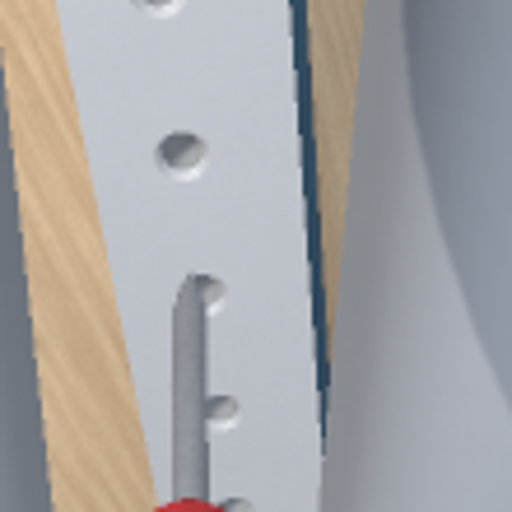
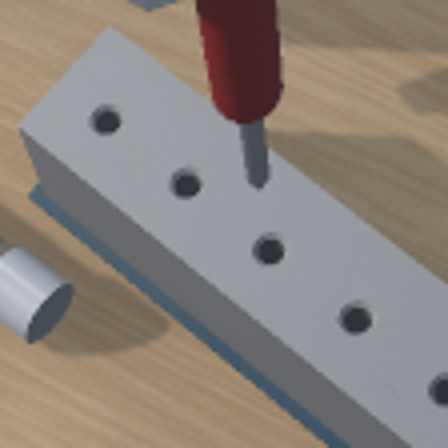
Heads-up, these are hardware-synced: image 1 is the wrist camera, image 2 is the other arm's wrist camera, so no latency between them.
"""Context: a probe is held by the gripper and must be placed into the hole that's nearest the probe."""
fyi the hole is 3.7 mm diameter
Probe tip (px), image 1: (190, 273)
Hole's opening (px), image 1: (182, 156)
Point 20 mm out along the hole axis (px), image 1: (191, 305)
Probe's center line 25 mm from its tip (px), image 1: (190, 500)
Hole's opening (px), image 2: (271, 249)
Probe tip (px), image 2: (259, 188)
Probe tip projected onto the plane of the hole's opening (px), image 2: (265, 244)
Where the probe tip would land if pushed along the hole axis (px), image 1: (182, 146)

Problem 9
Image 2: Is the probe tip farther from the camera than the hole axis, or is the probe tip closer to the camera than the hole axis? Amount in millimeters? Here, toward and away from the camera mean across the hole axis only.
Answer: Farther, 0.9 mm

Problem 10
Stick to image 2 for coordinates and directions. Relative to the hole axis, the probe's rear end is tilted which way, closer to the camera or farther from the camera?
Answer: Closer

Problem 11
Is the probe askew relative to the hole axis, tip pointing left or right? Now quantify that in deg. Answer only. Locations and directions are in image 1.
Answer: Right, 2°
